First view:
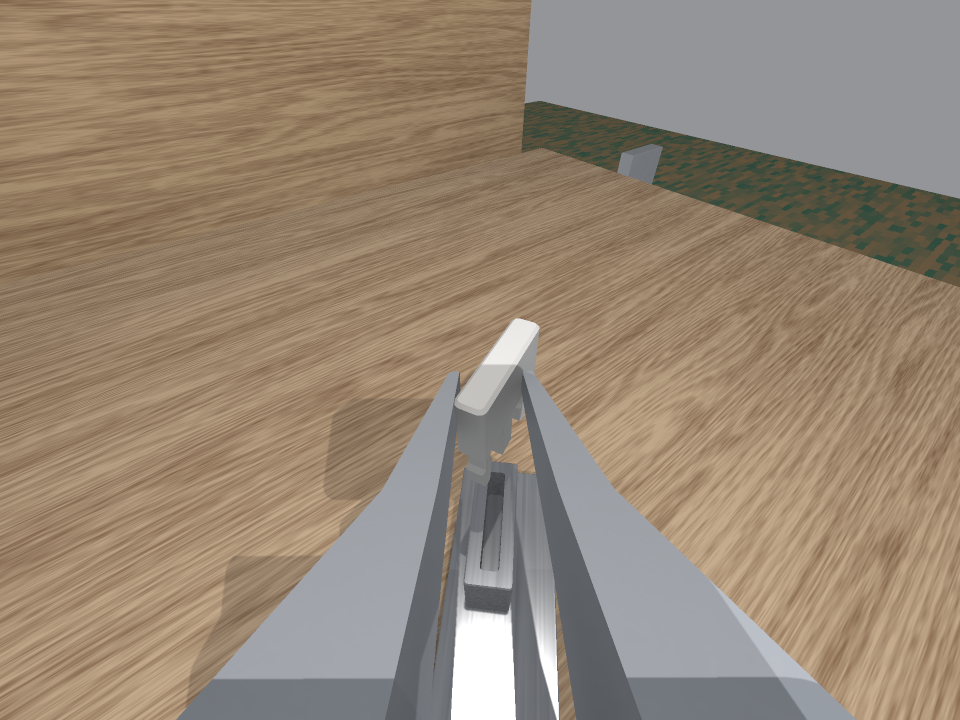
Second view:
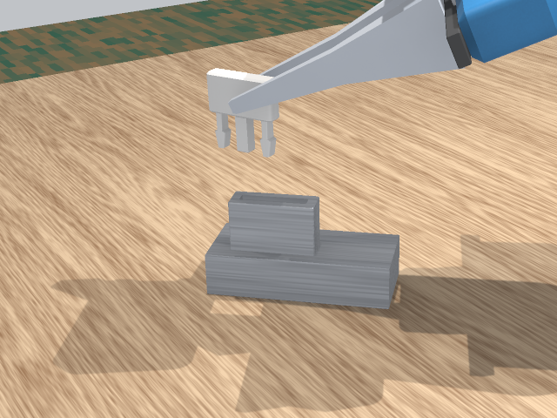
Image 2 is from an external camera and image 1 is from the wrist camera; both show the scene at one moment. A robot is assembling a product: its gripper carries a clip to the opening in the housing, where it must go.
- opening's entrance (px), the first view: (493, 517)
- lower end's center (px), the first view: (498, 444)
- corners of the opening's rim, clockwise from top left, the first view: (488, 471), (505, 473), (499, 572), (479, 569)
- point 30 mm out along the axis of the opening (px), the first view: (495, 475)
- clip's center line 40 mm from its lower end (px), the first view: (500, 359)
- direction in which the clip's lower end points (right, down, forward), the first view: [0.02, 0.74, 0.67]
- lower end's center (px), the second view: (246, 150)
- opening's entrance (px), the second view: (273, 199)
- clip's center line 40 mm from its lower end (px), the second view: (241, 75)
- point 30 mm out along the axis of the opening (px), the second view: (271, 145)
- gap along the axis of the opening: 26.4 mm
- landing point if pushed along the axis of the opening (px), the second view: (248, 197)
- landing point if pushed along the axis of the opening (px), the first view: (496, 482)
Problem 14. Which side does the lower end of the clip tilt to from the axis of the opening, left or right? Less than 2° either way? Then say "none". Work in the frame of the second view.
none
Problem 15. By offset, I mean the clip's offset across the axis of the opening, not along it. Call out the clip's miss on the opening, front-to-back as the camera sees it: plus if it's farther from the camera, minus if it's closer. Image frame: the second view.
+3.5 mm
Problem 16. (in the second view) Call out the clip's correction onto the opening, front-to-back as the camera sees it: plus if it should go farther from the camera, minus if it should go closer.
-3.5 mm
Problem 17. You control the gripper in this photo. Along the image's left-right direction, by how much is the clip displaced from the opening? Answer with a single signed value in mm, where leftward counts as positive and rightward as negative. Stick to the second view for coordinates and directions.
+13.3 mm
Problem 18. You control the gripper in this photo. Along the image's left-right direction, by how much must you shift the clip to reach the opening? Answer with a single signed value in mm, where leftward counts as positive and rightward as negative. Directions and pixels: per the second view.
-13.3 mm
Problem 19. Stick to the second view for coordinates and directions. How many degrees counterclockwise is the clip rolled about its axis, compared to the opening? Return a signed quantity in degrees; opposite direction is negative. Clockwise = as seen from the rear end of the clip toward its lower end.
-21
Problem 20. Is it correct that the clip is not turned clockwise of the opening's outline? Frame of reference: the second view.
No
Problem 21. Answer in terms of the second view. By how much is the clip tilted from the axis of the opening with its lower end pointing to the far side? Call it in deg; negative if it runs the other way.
1
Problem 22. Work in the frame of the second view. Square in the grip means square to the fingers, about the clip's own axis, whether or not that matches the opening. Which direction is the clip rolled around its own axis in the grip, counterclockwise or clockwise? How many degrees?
clockwise, 27°
